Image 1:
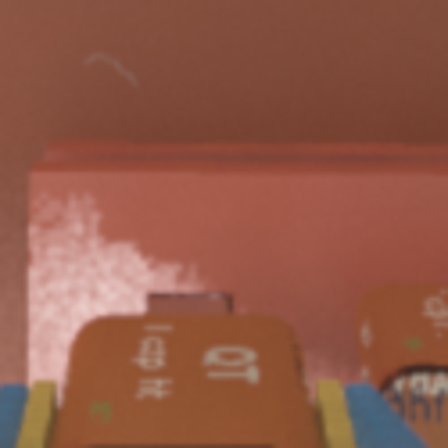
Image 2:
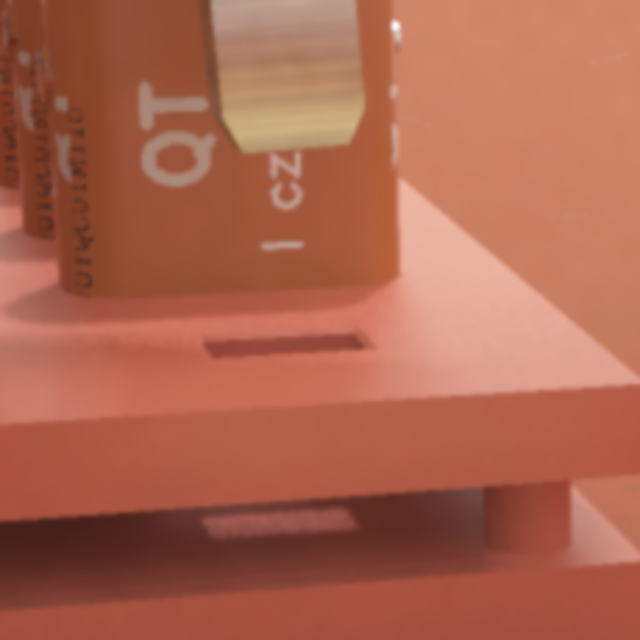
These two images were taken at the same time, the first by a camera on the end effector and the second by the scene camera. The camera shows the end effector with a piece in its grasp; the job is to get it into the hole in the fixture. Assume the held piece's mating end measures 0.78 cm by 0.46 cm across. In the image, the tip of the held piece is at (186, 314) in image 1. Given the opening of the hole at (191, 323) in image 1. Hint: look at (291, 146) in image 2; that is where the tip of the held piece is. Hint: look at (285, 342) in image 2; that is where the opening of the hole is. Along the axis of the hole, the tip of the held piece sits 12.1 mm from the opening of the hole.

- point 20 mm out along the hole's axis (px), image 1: (181, 399)
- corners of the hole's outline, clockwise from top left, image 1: (148, 294), (233, 295), (233, 351), (148, 350)
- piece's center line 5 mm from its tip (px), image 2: (282, 54)
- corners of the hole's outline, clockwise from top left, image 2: (199, 336), (352, 327), (372, 348), (216, 357)
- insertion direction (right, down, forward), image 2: [-0.02, 0.95, 0.31]
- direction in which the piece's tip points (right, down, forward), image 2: [0.05, 0.97, 0.25]
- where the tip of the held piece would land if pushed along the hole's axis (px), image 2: (299, 360)
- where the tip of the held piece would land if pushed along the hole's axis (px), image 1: (191, 276)
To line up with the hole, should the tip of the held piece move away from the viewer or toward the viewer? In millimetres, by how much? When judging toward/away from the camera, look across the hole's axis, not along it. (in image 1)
4.8 mm away
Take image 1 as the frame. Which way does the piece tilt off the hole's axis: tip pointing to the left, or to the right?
left
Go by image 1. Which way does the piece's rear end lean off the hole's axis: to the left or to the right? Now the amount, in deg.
3° right
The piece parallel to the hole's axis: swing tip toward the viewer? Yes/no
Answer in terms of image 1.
no
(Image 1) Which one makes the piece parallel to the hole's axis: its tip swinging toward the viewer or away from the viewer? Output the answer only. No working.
away
